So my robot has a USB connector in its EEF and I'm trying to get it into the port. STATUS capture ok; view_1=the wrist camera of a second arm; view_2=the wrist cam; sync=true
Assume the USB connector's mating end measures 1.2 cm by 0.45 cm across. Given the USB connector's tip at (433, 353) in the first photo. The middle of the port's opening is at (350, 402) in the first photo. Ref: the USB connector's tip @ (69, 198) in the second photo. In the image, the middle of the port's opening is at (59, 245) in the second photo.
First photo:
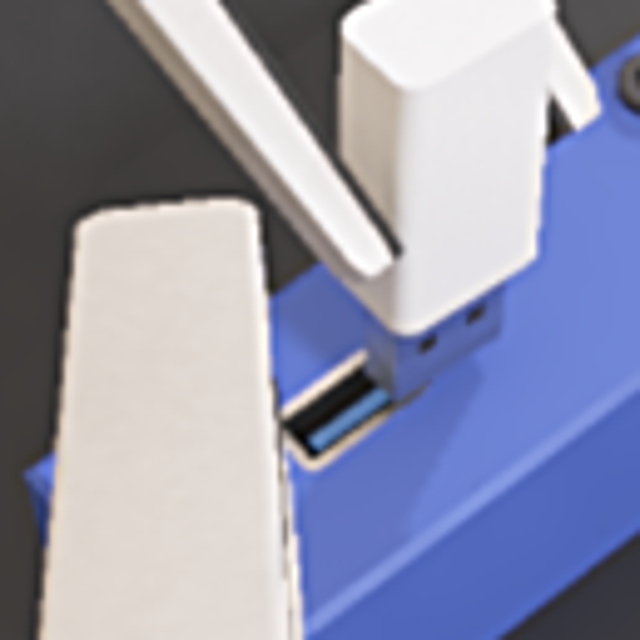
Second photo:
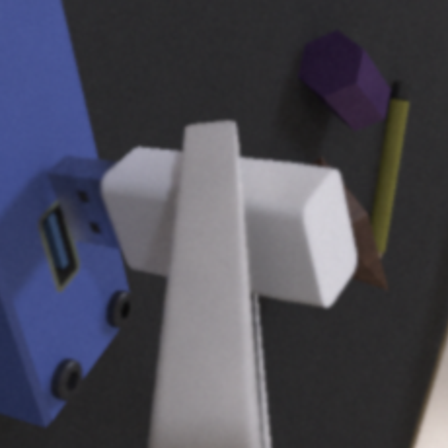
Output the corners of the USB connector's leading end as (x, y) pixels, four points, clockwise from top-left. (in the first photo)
(363, 371), (470, 303), (503, 335), (396, 404)

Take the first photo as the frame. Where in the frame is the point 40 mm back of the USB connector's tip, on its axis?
(447, 33)

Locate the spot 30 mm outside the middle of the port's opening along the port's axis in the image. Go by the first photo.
(340, 230)

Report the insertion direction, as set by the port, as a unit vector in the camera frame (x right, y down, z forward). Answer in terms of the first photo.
[0.06, 0.49, 0.87]

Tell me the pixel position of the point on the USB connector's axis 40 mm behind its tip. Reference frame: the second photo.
(316, 236)

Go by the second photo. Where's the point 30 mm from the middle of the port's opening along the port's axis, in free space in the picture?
(246, 285)

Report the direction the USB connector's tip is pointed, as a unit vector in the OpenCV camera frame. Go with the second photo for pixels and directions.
[-0.83, -0.10, 0.55]

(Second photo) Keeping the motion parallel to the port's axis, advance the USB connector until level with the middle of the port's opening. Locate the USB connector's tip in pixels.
(55, 195)

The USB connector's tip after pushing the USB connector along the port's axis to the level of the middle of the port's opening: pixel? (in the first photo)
(433, 366)

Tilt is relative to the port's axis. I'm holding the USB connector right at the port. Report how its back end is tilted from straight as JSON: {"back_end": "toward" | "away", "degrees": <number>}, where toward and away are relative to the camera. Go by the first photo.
{"back_end": "away", "degrees": 10}

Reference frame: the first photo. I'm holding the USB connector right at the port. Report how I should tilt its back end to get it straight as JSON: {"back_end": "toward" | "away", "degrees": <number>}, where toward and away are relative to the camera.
{"back_end": "toward", "degrees": 10}

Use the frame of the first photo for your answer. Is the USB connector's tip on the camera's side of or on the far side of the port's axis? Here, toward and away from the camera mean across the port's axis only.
far side

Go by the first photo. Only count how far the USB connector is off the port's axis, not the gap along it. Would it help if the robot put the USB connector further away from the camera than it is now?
No

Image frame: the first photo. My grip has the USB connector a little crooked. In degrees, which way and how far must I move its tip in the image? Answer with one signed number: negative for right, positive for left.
-2°

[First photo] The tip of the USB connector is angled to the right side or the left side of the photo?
It is angled to the left side.

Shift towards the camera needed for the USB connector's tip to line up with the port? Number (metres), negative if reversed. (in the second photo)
-0.0039

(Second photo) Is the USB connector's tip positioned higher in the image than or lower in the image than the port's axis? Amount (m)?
higher, 0.0070 m

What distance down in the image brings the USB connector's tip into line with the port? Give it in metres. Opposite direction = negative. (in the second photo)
0.0070
